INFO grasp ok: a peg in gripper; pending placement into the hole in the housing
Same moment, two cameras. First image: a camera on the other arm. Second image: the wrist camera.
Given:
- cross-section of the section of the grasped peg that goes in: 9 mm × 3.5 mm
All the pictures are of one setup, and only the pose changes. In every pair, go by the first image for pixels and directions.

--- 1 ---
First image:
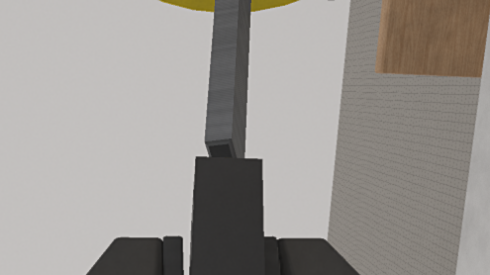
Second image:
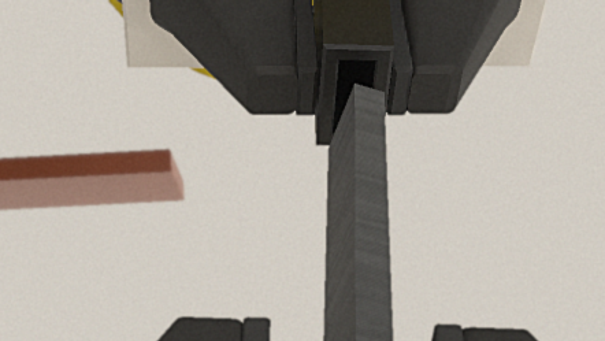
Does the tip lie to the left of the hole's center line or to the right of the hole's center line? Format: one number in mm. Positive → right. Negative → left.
-0.1
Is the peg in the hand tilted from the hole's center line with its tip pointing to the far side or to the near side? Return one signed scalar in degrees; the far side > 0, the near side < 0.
0
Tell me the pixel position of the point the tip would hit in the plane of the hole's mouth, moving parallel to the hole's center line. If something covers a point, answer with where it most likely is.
(224, 190)
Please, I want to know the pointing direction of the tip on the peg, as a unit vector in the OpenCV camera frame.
[-0.11, 0.83, -0.55]

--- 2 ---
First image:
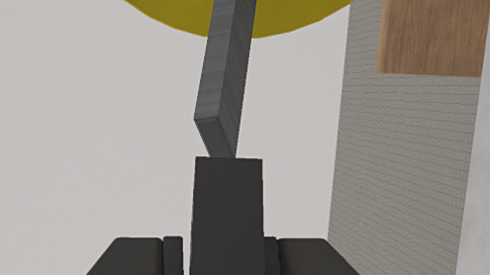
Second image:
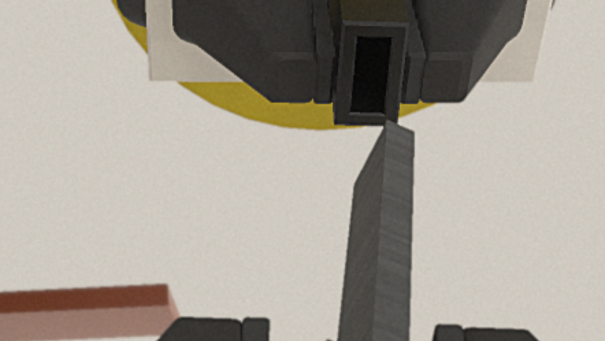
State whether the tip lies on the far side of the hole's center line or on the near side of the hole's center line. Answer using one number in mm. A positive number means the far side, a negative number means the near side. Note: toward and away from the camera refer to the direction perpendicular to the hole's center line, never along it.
4.3
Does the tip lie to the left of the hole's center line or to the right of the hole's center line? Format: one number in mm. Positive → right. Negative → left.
-1.5
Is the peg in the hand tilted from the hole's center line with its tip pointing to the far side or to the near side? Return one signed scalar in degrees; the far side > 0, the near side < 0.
0
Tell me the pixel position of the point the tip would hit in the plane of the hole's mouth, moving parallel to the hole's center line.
(212, 211)
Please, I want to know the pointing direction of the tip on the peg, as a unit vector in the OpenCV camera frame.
[-0.18, 0.82, -0.54]

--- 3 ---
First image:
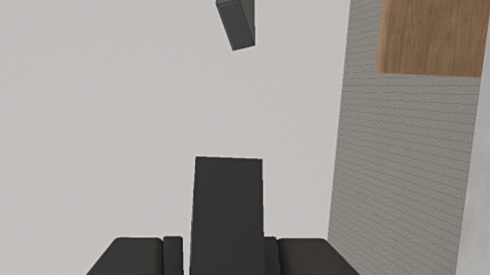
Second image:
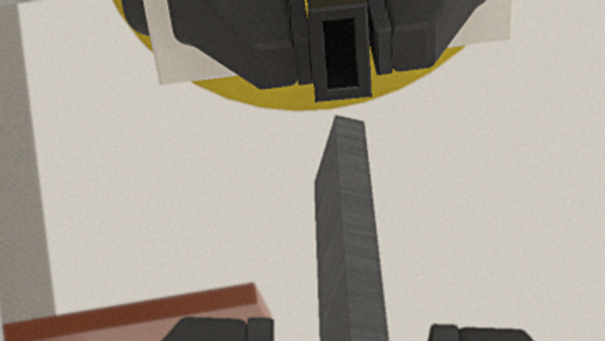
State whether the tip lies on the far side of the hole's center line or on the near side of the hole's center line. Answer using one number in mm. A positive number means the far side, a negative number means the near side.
-1.1
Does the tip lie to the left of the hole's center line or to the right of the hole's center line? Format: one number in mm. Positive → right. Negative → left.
1.3
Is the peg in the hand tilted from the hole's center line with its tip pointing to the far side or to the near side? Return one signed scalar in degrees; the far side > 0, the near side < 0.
0
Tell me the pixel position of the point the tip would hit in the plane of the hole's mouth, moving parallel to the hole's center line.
(235, 185)
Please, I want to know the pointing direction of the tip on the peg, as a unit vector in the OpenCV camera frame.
[-0.08, 0.83, -0.55]
